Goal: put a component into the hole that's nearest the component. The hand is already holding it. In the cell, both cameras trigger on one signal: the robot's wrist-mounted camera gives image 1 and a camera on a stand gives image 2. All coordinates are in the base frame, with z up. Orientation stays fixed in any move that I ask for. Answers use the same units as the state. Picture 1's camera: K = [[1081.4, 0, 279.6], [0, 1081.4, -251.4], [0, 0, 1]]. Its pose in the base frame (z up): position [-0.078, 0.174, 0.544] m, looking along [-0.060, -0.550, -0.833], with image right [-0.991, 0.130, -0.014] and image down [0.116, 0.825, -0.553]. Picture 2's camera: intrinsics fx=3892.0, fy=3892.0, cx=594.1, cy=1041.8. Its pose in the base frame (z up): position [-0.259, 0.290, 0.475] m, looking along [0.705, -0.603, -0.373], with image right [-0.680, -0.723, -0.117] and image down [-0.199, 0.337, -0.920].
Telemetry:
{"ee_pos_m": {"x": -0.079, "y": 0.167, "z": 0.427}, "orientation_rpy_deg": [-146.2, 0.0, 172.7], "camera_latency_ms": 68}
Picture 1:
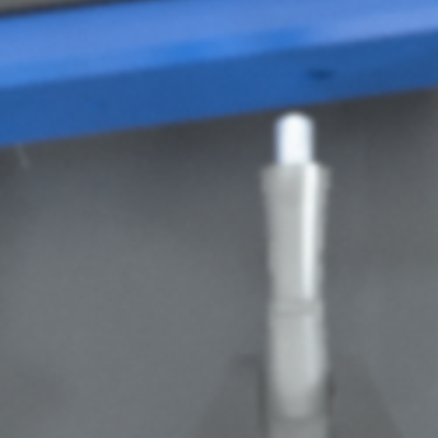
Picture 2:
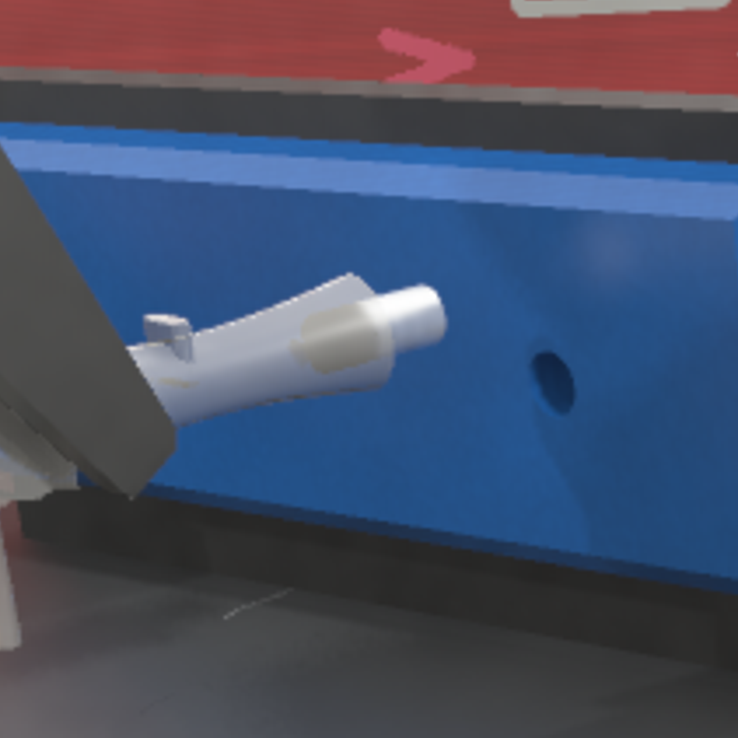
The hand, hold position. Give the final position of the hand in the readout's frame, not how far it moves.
{"x": -0.079, "y": 0.167, "z": 0.427}
